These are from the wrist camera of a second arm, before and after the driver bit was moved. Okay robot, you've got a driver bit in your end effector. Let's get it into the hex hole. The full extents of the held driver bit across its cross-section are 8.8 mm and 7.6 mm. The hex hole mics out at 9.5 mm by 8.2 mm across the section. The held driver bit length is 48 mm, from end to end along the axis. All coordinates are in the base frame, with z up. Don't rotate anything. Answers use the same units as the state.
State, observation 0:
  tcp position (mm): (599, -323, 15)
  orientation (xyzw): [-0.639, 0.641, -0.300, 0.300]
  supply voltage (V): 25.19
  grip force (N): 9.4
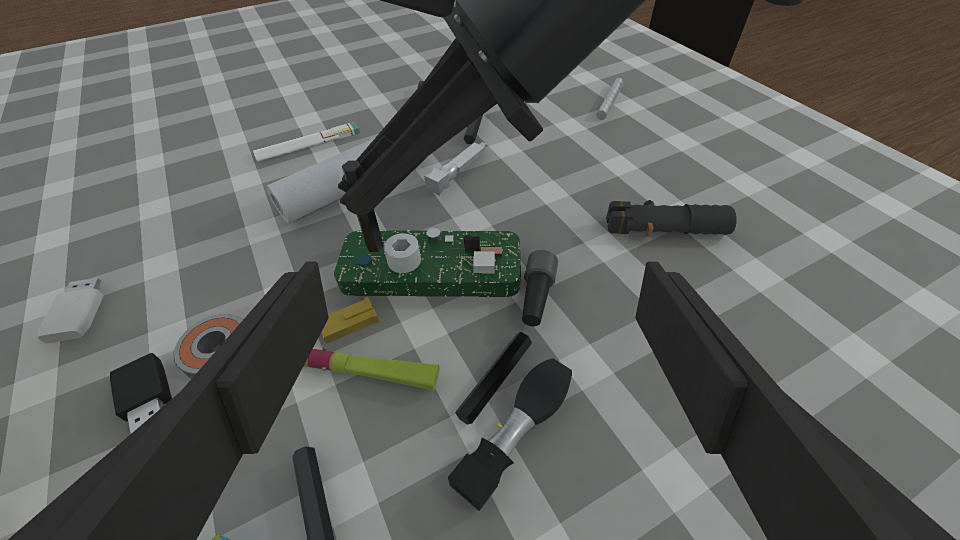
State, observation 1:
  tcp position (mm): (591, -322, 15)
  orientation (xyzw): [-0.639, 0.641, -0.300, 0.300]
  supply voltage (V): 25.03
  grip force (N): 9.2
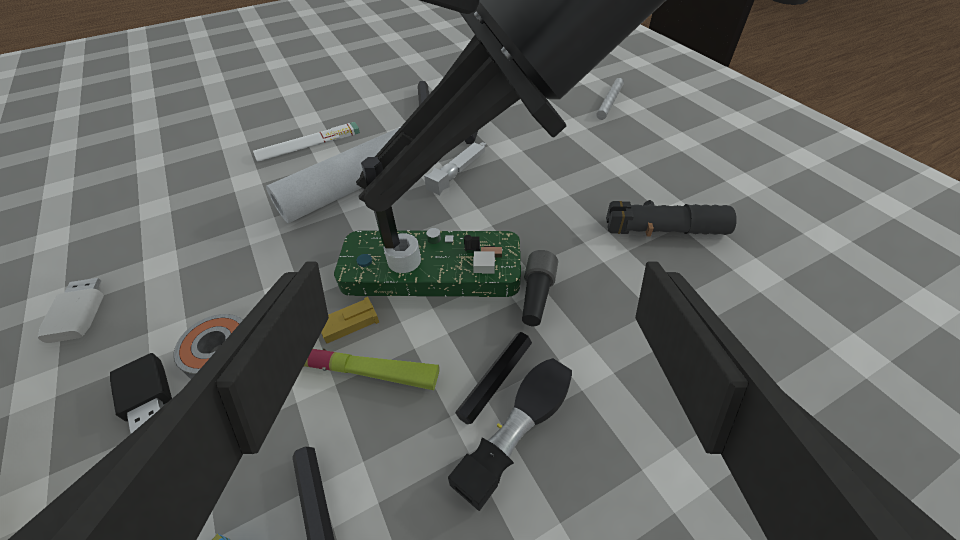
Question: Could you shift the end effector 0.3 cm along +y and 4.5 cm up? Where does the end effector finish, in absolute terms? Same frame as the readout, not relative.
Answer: (591, -319, 60)

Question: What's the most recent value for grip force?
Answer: 9.2 N
